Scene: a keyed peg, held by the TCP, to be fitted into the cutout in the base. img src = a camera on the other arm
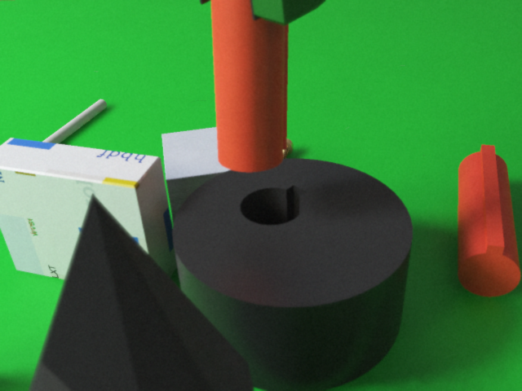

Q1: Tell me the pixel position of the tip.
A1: (250, 158)
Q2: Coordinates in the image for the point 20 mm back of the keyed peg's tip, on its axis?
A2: (249, 99)
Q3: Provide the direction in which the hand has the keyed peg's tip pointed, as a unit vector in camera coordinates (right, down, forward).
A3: [0.01, 0.89, 0.46]
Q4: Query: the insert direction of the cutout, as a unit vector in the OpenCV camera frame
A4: [0.04, 0.82, 0.57]
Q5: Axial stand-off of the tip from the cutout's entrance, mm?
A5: 21.6 mm
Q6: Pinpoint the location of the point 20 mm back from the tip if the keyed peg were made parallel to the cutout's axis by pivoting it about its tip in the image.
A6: (247, 103)
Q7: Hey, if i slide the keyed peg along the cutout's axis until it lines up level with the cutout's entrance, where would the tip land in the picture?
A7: (253, 210)
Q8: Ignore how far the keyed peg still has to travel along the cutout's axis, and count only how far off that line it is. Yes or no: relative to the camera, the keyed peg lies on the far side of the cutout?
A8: No
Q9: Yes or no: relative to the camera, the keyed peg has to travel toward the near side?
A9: No
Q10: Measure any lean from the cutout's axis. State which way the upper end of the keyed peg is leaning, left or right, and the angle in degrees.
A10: Right, 2 degrees
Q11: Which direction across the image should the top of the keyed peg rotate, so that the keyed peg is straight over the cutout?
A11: Left
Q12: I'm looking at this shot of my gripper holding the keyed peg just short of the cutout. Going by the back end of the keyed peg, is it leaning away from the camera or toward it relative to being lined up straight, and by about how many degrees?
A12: Away from the camera, 8°
